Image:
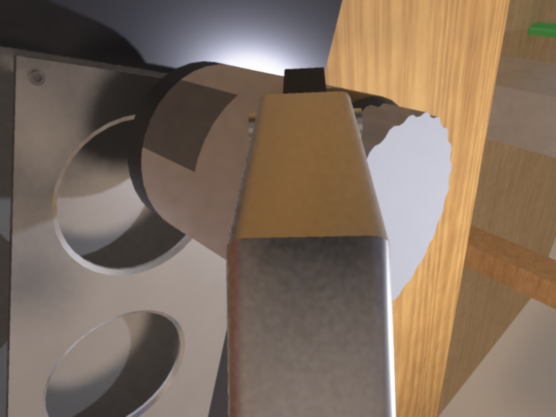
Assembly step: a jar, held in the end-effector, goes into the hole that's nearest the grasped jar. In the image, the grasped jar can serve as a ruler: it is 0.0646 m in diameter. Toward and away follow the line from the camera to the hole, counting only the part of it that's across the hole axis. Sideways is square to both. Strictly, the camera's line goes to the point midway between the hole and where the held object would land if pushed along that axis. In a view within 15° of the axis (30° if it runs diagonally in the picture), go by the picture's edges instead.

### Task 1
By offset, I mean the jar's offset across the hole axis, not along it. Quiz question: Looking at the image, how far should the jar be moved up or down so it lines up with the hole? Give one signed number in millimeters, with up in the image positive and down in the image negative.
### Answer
-30.2 mm
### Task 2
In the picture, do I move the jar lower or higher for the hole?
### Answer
Move it lower in the picture.
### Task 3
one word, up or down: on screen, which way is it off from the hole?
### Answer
up
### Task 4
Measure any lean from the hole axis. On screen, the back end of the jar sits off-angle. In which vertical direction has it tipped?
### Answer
Up
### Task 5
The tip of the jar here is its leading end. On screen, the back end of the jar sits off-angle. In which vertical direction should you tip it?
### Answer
Down
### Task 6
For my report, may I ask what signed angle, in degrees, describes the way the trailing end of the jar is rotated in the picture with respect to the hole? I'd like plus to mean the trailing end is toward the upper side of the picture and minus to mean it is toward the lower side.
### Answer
+3°
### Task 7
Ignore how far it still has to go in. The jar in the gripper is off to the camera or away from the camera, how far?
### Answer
Away from the camera, 1.6 mm.
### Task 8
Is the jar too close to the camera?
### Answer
No.
